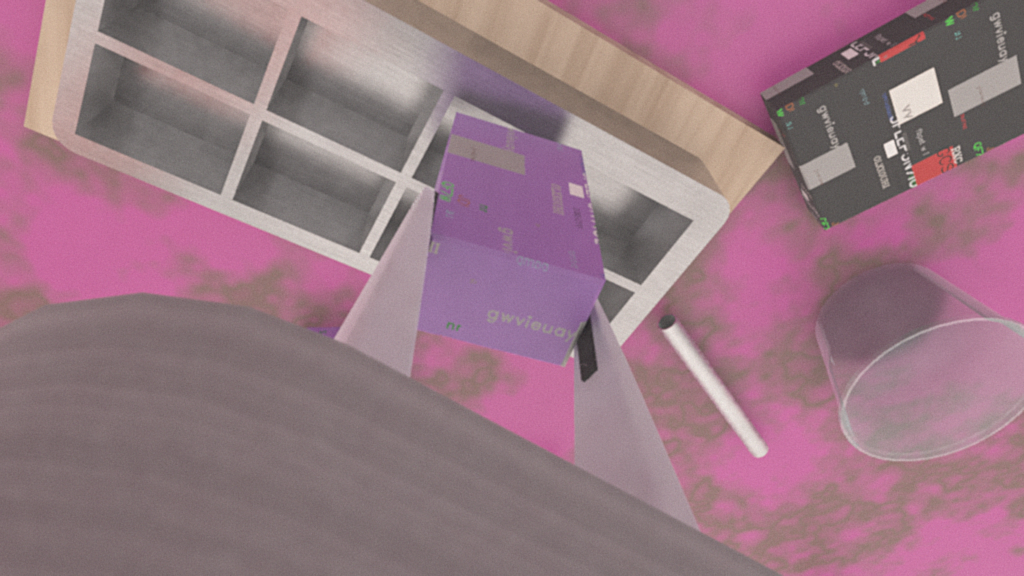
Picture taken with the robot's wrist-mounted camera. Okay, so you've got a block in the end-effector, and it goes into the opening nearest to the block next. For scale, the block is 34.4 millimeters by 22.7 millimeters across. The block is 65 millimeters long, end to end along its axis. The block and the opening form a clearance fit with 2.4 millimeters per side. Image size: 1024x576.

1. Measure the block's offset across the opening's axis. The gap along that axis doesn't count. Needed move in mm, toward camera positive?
-4.7 mm

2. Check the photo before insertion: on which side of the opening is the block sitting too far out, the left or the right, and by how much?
The right, 3.6 mm

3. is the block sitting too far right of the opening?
yes

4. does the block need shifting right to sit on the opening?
no

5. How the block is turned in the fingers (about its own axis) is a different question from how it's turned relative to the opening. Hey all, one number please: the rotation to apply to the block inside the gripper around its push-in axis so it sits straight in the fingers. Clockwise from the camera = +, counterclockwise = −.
19°

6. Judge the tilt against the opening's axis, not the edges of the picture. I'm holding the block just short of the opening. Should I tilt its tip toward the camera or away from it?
Toward the camera.

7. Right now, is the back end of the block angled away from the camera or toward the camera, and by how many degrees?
Toward the camera, 2 degrees

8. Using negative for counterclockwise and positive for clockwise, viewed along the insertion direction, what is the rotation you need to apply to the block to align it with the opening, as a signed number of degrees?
+12°

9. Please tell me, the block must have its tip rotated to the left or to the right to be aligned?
To the left.

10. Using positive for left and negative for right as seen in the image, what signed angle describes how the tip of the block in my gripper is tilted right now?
-3°

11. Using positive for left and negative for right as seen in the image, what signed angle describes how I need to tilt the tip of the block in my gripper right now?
3°
